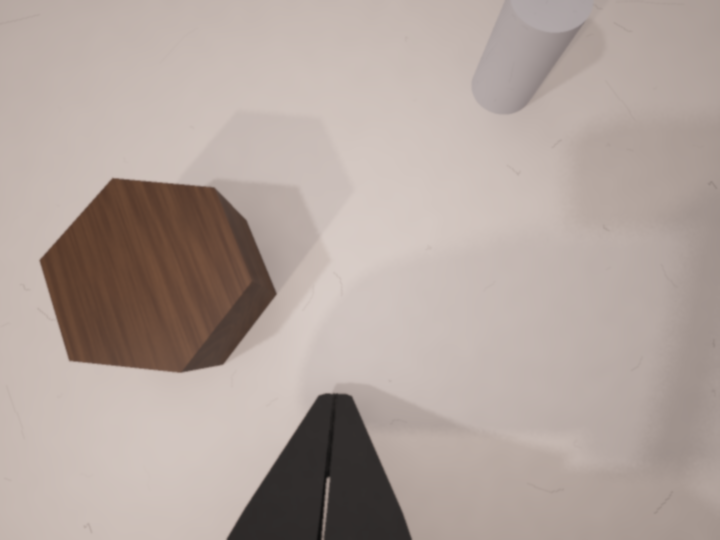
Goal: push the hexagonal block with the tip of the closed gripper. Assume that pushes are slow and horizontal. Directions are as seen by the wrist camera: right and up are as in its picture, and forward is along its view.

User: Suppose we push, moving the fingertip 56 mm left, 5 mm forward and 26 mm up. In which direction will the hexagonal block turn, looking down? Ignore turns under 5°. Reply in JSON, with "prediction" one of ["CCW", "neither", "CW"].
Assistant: {"prediction": "CW"}

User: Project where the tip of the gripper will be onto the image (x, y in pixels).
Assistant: [192, 322]

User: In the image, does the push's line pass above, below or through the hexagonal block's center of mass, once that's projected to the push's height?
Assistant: Below it

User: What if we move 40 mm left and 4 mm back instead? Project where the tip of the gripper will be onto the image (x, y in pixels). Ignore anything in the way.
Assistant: [224, 400]

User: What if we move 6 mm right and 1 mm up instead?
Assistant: [352, 393]

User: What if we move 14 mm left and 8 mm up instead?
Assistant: [296, 375]
